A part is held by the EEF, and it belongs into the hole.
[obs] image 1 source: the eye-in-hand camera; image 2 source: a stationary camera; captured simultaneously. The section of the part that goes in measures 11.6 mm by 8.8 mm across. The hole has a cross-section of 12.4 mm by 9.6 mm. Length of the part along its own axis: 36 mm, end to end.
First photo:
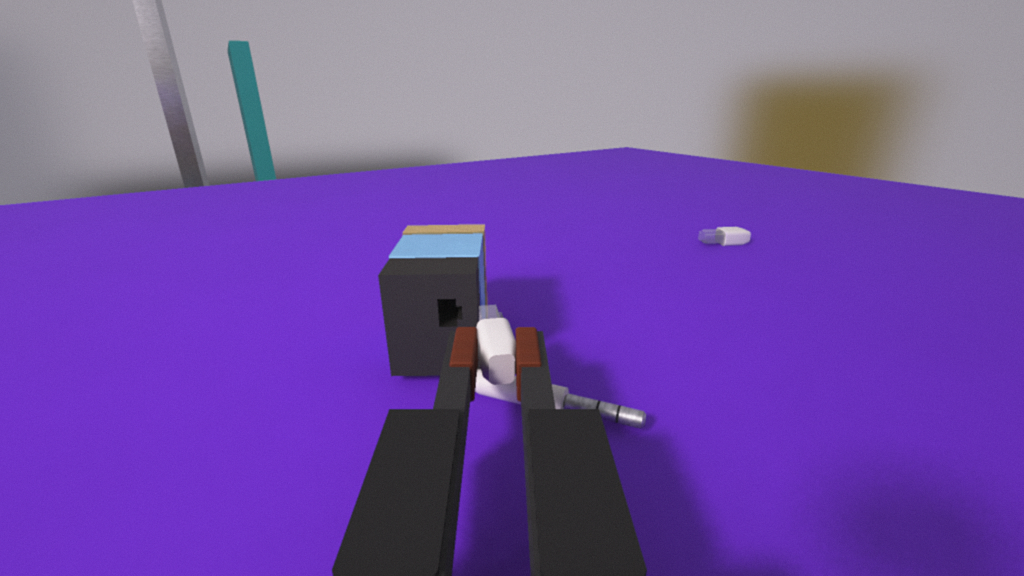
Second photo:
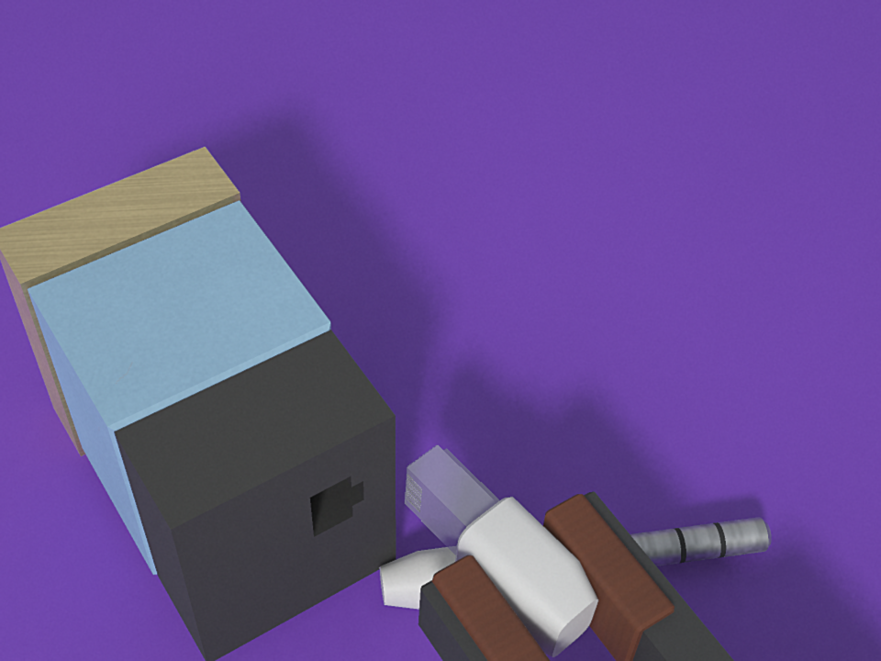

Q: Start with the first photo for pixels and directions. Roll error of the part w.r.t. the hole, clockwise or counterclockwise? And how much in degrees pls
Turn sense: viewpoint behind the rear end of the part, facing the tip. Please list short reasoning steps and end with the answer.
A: Across its tip, its midline runs from (476, 318) to (498, 317)
Matched to the hole, that would run from (476, 319) to (498, 317)
So it's rolled about 1° clockwise
Answer: Clockwise, 1°

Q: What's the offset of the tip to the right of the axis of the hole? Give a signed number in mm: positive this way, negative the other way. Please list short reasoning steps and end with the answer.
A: Tip at (487, 318), hole at (447, 313)
Gap along the axis ≈ 1.1 mm
Pushed straight in, it lands at (487, 316)
Its miss has a component of 40.4 px right
Scale that way ≈ 2.5 px/mm
Offset = 40.4 / 2.5 = 16.2 mm
Answer: +16.2
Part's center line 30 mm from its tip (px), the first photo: (498, 359)
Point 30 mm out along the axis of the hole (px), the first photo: (437, 351)
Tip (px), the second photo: (419, 473)
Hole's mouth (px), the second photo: (332, 507)
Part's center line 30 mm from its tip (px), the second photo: (547, 600)
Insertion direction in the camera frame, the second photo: [-0.54, -0.67, 0.51]
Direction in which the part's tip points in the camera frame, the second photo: [-0.67, -0.61, 0.42]
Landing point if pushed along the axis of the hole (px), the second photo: (416, 469)
